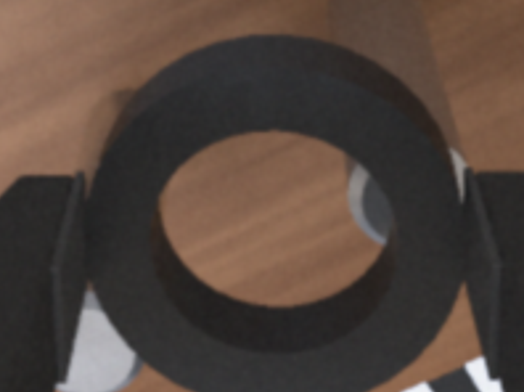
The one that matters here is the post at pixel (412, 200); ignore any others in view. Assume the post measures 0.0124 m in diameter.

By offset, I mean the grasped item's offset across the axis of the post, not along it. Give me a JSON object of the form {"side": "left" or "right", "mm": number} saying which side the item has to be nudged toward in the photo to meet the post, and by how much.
{"side": "right", "mm": 12.9}

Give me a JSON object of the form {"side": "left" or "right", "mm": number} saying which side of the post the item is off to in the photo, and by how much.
{"side": "left", "mm": 12.9}

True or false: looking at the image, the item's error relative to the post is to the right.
False

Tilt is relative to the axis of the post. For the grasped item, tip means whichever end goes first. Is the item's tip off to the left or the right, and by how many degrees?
The right, 2.3°

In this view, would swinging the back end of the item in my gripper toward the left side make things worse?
Yes

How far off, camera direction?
5.0 mm too close to the camera.
